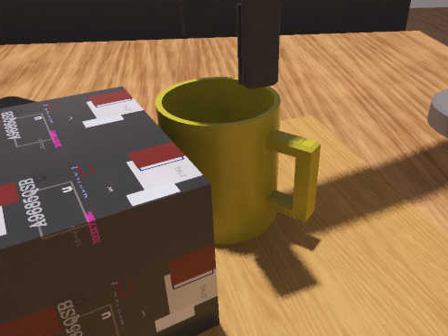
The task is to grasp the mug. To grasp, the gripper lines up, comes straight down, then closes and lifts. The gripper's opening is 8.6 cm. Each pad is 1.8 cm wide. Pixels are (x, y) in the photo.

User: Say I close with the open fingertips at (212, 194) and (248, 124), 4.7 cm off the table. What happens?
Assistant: It's held firmly, and lifts cleanly.
